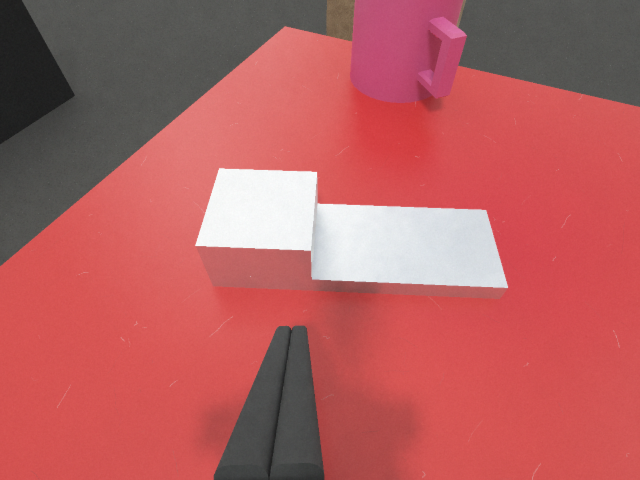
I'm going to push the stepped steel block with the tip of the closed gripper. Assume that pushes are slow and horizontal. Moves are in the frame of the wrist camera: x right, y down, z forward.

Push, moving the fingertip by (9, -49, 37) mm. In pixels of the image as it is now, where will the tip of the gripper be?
(314, 224)

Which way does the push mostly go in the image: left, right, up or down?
up

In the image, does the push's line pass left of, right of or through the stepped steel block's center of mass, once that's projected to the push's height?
Through it

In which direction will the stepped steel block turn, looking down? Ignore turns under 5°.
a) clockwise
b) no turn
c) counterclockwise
b

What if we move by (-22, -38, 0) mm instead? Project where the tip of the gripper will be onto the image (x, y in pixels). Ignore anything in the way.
(238, 245)
